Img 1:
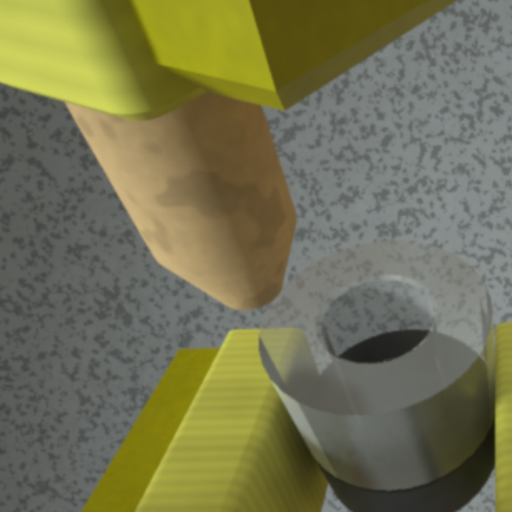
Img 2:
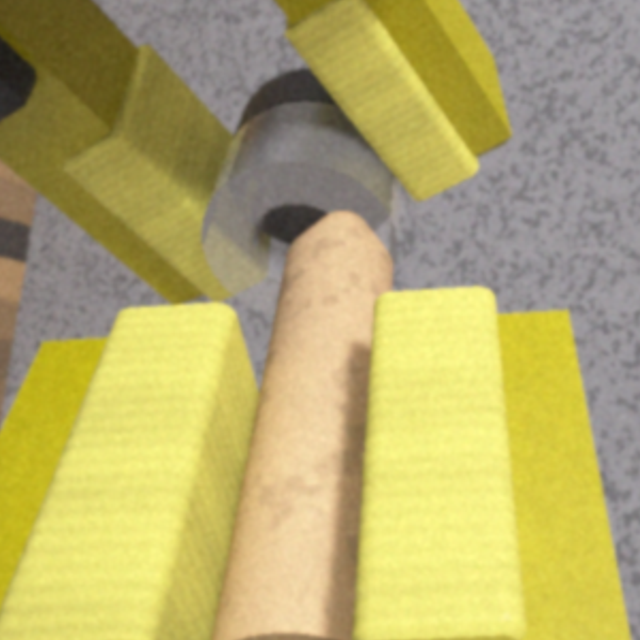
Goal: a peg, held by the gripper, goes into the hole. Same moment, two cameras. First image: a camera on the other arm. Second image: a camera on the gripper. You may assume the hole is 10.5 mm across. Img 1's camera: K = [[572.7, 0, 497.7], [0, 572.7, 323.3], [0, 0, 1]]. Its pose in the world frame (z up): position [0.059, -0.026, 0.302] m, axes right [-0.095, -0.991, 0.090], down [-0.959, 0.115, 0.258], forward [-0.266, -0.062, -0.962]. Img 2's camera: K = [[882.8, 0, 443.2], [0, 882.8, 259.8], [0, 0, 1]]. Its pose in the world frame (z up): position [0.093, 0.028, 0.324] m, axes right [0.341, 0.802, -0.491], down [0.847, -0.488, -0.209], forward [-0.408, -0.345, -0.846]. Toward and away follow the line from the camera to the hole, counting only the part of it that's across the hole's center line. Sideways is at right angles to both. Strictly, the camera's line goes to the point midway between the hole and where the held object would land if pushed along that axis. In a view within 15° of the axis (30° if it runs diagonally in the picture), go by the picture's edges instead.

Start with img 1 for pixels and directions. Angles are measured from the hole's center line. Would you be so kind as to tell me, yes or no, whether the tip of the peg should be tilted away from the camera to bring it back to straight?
Yes

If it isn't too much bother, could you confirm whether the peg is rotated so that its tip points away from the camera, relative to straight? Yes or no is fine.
No

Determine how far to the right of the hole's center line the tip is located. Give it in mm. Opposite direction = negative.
-9.0

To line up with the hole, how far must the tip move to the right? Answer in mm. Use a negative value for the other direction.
9.0

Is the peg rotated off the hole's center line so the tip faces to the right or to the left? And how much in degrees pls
2° left

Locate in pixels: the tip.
[252, 289]

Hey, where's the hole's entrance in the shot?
[377, 316]

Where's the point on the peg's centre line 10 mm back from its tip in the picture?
[205, 183]

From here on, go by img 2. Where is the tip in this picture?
[343, 230]

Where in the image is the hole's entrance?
[300, 246]

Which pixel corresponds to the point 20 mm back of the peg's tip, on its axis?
[326, 375]

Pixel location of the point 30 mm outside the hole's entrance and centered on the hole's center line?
[258, 453]

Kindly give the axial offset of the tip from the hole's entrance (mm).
6.9

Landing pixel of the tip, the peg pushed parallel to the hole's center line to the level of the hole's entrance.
[348, 193]

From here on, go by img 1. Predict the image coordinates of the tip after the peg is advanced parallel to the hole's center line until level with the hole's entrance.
[279, 343]

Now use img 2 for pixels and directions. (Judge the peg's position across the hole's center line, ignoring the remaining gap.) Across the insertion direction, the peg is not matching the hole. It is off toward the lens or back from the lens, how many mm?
Toward the lens, 8.0 mm.
